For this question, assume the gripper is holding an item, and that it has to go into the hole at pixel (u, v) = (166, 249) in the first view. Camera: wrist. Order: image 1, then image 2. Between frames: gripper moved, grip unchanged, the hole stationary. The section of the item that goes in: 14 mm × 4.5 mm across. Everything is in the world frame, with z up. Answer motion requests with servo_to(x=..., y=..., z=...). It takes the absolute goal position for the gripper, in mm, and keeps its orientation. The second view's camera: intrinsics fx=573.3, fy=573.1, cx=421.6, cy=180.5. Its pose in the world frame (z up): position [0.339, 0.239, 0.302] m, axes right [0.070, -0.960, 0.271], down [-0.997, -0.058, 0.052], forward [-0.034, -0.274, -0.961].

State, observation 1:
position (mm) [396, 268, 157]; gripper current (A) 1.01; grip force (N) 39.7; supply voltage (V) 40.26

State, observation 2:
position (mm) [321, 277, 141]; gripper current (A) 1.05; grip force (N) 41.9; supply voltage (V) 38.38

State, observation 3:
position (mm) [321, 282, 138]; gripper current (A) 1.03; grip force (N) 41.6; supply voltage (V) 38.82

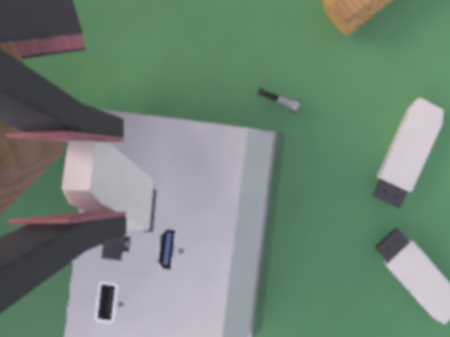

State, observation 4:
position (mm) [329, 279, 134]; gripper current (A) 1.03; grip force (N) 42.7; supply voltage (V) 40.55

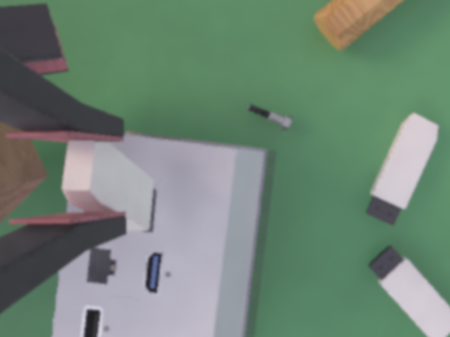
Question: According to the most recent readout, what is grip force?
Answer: 42.7 N

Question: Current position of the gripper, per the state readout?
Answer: [329, 279, 134]

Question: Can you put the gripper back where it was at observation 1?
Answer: servo_to(x=396, y=268, z=157)
